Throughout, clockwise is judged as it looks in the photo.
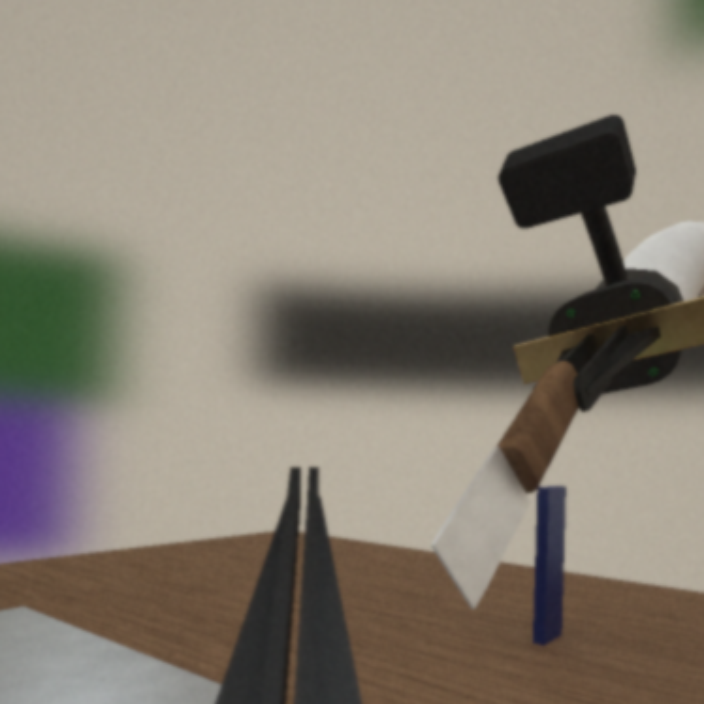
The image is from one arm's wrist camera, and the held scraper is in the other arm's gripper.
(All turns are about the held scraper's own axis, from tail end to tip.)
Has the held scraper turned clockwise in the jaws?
No
